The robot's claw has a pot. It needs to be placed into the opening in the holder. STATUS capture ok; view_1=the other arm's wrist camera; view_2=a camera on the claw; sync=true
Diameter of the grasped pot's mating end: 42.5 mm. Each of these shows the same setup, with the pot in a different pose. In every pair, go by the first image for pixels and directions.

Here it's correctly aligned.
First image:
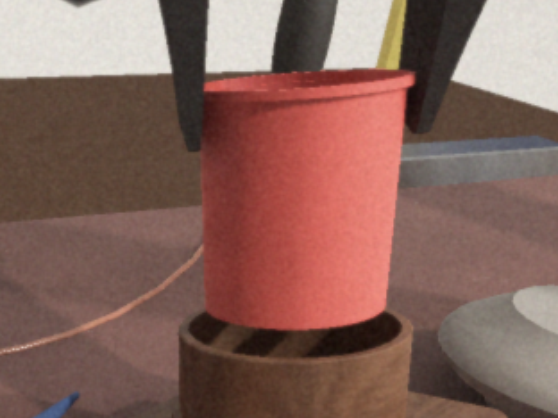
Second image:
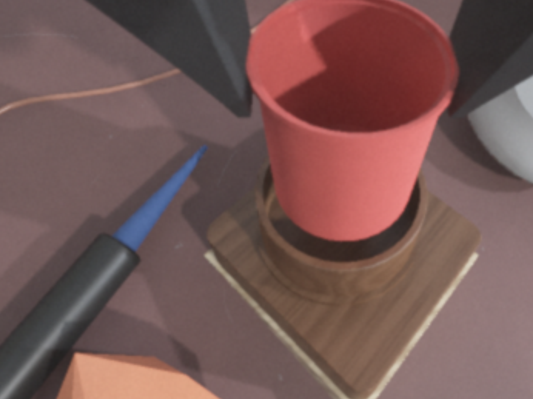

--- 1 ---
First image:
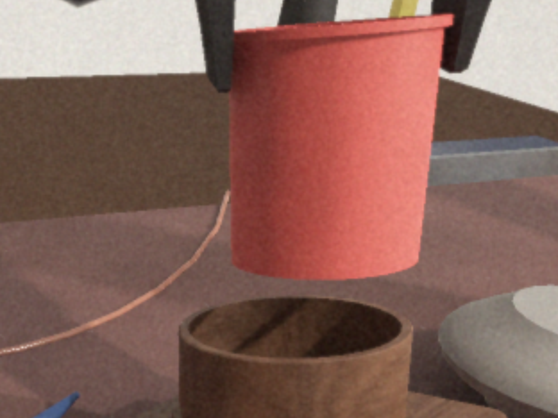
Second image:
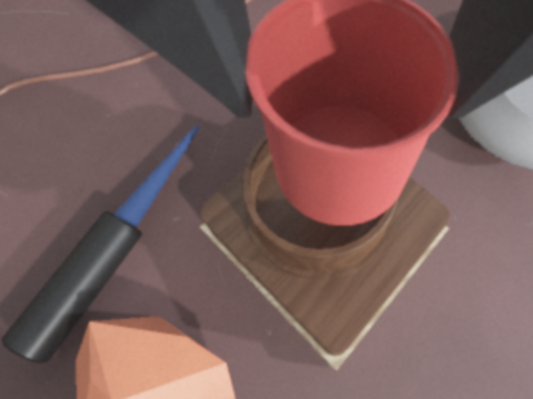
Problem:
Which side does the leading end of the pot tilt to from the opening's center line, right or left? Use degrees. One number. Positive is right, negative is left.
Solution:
0

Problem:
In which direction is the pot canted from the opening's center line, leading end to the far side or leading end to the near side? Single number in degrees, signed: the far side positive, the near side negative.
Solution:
-1

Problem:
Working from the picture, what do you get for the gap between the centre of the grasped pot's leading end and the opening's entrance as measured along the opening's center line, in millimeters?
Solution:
17

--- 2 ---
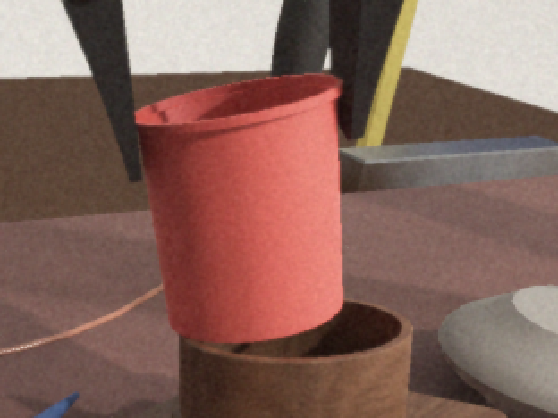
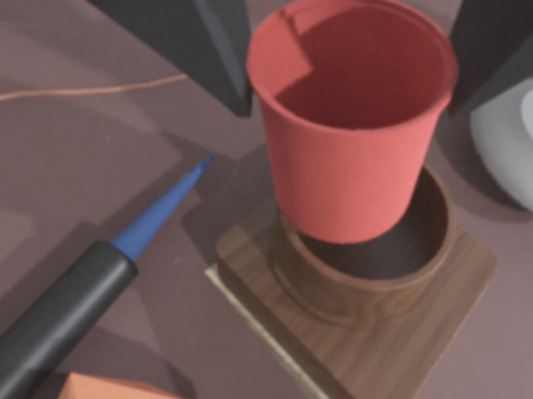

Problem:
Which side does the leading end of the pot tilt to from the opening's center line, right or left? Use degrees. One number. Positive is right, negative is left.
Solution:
6

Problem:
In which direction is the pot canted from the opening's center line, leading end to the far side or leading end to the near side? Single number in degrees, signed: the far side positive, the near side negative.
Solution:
4

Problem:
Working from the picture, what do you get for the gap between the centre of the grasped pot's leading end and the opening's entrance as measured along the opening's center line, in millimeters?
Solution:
3

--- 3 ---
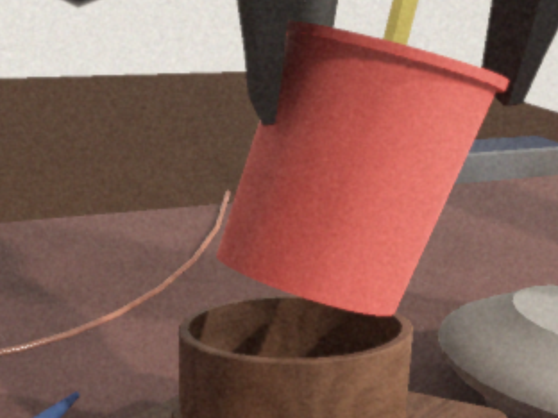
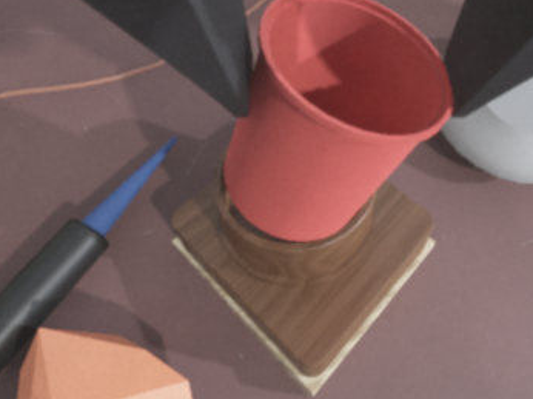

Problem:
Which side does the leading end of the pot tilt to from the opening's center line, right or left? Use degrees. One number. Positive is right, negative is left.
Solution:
-19

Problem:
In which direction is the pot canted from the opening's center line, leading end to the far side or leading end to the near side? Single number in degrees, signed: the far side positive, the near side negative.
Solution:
-6

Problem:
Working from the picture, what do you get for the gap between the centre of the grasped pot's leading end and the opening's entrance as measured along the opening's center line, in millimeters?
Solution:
13

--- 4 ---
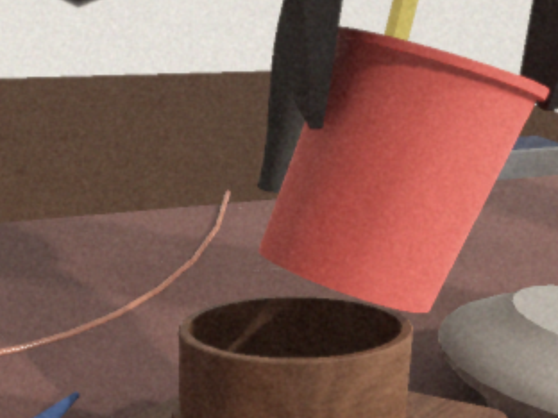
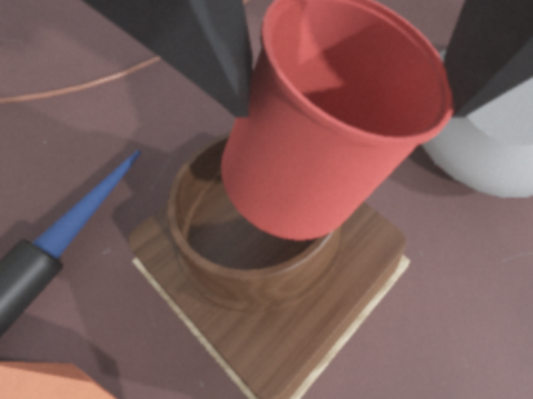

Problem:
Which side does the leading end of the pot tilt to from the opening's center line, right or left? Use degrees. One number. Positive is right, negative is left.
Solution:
-20

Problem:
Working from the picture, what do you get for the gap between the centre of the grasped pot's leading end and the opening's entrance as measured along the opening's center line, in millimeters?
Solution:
11

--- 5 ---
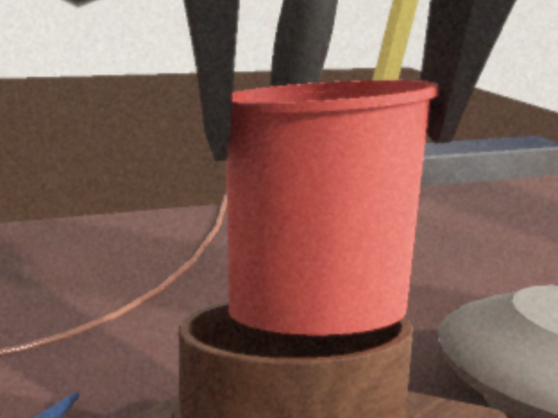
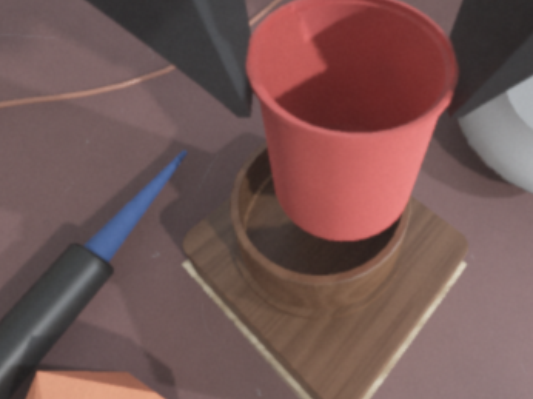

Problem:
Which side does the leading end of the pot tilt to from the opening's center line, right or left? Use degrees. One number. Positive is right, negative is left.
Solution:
0

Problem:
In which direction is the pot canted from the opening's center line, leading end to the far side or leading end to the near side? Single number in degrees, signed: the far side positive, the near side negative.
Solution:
0

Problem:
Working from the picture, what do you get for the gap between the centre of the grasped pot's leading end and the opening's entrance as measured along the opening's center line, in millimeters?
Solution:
2
